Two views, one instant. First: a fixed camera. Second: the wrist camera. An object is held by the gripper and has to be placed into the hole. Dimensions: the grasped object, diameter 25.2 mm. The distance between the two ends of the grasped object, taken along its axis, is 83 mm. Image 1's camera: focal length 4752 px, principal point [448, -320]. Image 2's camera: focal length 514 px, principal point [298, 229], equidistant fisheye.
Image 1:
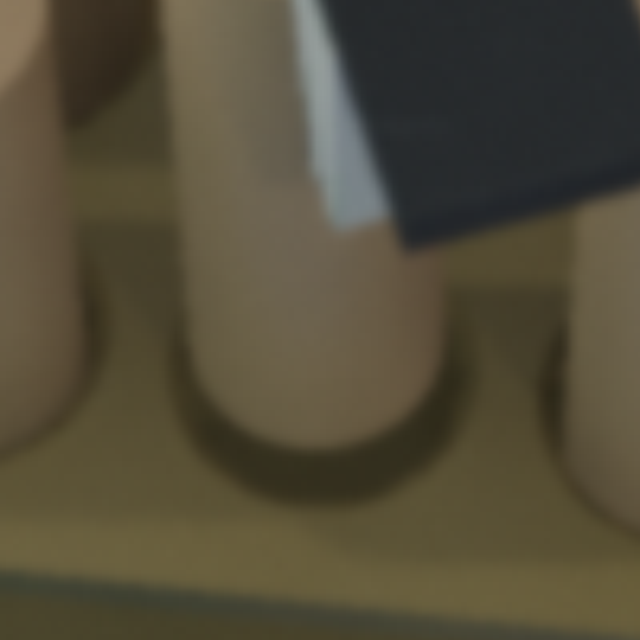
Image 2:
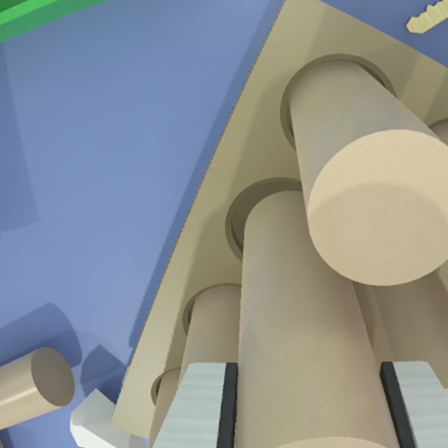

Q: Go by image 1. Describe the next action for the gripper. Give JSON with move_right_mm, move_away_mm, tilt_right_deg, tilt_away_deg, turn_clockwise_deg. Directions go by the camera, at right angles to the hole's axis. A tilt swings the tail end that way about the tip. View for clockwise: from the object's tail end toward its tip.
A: {"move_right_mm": 0.5, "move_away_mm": -2.7, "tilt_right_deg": 0, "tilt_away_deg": -1, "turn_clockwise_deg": 0}
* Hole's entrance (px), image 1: [323, 366]
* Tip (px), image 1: [317, 332]
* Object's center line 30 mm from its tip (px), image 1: [312, 180]
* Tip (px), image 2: [290, 232]
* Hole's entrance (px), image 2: [279, 228]
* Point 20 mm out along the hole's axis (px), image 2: [281, 265]
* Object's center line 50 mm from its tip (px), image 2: [304, 349]
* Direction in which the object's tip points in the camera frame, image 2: [-0.07, -0.45, 0.89]
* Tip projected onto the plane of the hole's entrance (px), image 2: [289, 229]
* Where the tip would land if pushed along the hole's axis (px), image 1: [317, 341]
